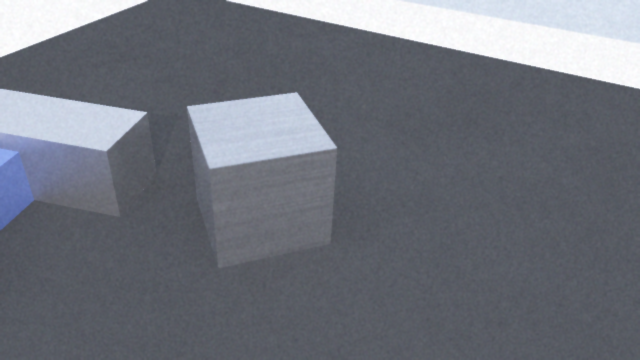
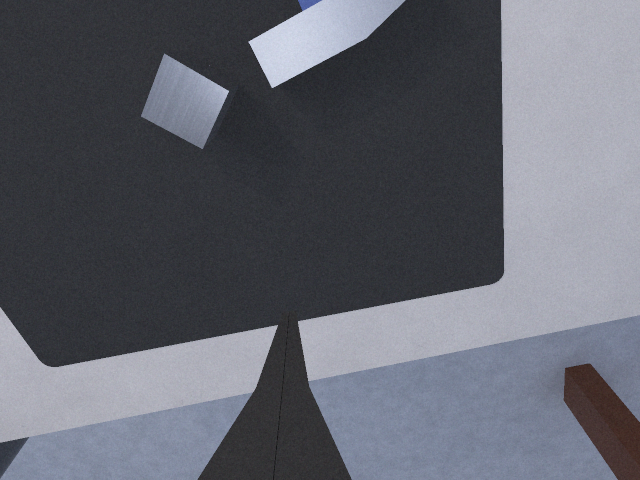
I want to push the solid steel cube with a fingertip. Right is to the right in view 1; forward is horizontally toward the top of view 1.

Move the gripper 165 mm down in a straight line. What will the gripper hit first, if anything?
The table
